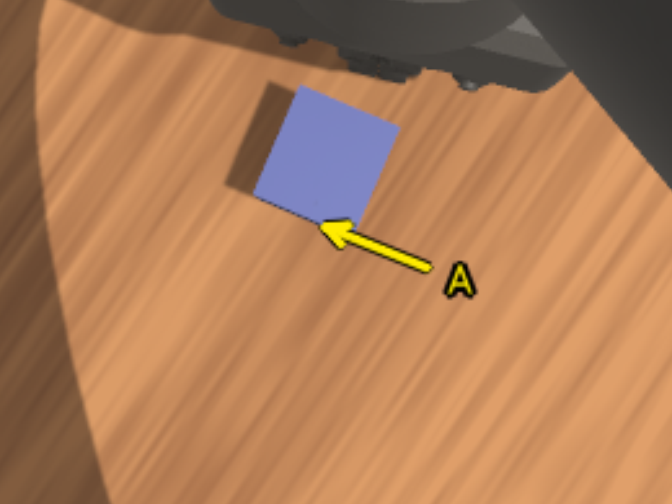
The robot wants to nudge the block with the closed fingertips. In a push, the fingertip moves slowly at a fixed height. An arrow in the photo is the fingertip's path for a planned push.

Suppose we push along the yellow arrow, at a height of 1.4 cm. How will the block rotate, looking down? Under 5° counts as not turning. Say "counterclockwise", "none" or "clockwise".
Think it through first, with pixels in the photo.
The push goes from [427, 267] to [325, 227].
In the photo, it goes mostly left.
The center of mass is at [326, 164].
The push's line passes below the center of mass.
Pushing left, below the center of mass, turns it clockwise.
Answer: clockwise
